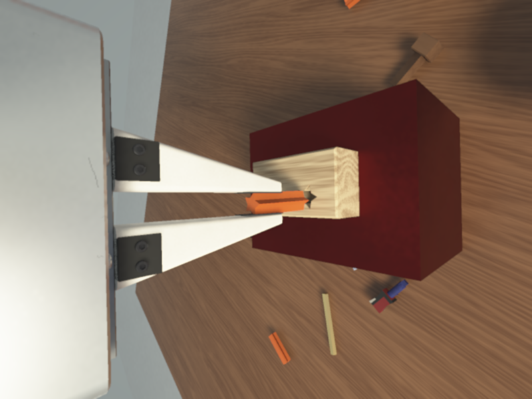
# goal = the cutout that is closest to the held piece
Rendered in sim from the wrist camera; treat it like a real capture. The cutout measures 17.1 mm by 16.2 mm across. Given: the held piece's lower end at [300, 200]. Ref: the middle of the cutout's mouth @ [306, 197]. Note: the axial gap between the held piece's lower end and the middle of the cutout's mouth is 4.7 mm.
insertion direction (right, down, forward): [0.74, -0.02, 0.68]
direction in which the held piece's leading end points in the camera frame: [0.73, -0.05, 0.68]
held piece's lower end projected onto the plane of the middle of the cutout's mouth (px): [305, 200]
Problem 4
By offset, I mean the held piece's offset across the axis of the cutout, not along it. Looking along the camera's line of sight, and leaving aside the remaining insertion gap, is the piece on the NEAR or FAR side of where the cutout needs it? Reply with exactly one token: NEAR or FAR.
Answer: FAR
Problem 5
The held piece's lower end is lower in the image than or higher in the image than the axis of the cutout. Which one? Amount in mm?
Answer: 2.2 mm lower
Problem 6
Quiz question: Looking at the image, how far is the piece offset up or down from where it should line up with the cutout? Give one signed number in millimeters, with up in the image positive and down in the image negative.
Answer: -2.2 mm
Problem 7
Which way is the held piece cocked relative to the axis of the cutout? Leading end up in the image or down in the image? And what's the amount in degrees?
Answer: 2° up
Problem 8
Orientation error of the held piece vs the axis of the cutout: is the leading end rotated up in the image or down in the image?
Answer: up
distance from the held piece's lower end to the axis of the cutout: 2.6 mm
